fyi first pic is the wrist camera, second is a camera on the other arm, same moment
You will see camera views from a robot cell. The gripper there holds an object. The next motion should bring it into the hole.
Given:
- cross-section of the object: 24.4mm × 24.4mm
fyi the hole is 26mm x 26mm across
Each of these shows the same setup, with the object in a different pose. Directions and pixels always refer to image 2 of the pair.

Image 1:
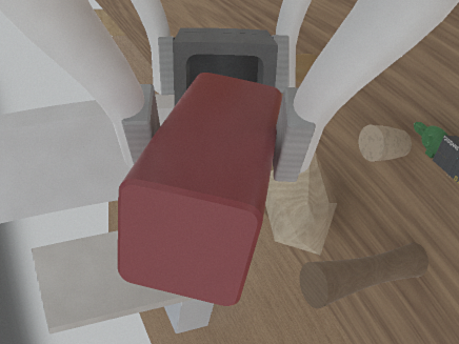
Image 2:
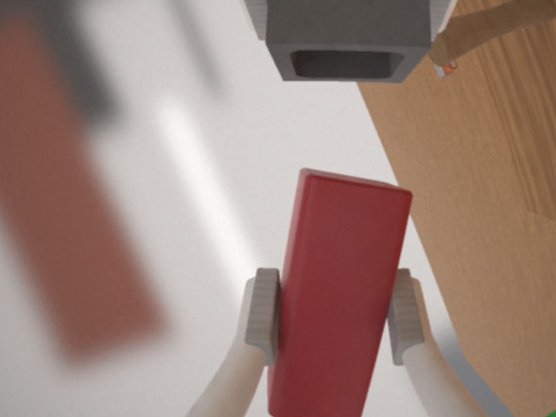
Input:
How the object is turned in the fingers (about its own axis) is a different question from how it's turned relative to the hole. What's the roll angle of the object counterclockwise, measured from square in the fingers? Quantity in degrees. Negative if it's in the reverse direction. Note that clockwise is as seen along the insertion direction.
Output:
-8

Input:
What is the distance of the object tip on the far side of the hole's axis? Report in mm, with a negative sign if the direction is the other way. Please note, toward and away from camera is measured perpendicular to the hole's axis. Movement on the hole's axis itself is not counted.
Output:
0.1

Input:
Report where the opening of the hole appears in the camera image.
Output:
(345, 66)

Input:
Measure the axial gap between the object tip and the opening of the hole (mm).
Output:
27.5

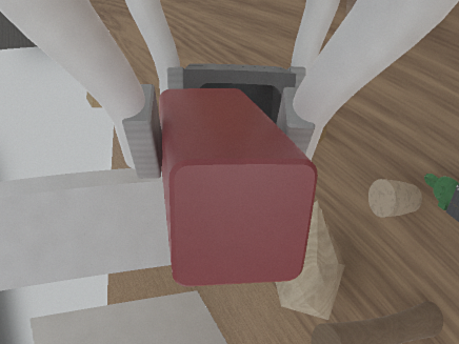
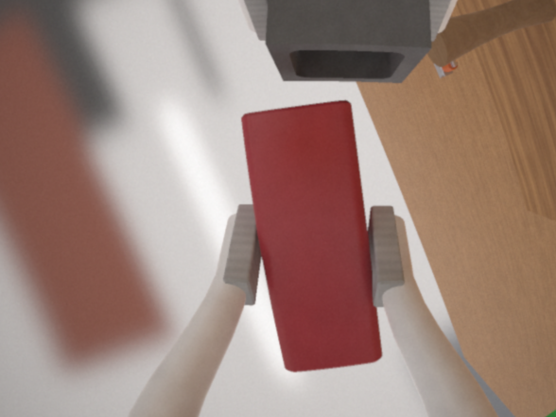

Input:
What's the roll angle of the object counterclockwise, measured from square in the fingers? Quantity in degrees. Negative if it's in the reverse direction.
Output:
0

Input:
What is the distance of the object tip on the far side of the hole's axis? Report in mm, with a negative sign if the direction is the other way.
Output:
-0.3

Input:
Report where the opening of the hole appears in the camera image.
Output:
(345, 66)

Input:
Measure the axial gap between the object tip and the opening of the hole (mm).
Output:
11.3
